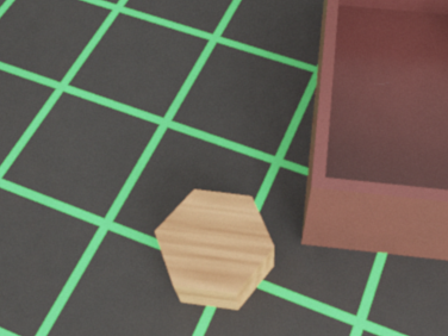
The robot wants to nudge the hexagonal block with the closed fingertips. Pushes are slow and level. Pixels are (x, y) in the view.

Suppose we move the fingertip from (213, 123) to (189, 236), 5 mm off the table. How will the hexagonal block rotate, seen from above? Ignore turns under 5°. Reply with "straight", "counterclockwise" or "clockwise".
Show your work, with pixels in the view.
In the view, it goes mostly down.
The center of mass is at (216, 249). Projected to the push's height, it's at (217, 254).
The push's line passes left of the center of mass.
Pushing down, left of the center of mass, turns it counterclockwise.
Answer: counterclockwise
